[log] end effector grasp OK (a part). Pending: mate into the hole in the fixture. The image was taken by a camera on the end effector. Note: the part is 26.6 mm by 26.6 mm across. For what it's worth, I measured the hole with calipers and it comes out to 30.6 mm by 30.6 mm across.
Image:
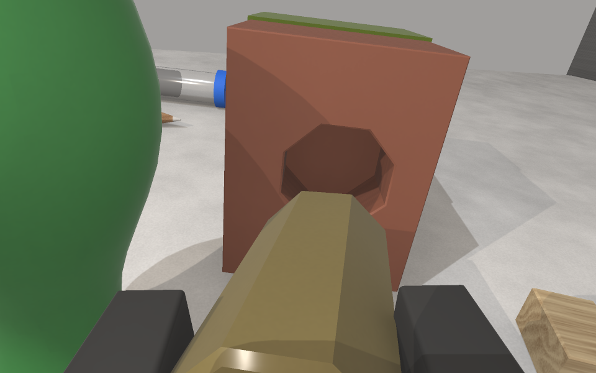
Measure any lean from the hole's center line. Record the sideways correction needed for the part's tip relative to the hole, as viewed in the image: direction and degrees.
Left, 6.9°

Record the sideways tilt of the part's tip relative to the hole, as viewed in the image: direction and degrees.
Right, 6.9°

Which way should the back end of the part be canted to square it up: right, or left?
It should be canted right.

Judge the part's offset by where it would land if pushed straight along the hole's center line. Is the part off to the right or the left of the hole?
It's off to the left.

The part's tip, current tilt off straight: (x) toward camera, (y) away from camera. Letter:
y

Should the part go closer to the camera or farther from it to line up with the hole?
Closer

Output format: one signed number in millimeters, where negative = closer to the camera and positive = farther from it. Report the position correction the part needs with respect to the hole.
-5
